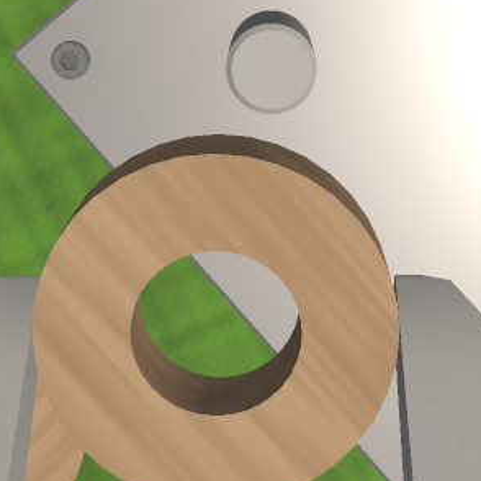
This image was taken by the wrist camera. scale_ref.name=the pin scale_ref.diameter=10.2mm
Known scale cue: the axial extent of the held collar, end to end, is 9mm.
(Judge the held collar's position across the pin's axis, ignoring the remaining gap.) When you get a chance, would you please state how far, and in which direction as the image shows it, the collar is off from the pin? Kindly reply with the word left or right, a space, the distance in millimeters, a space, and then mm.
left 4.4 mm
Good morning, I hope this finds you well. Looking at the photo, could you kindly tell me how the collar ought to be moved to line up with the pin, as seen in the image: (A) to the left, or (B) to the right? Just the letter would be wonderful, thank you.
B
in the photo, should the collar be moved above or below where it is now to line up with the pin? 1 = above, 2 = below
1
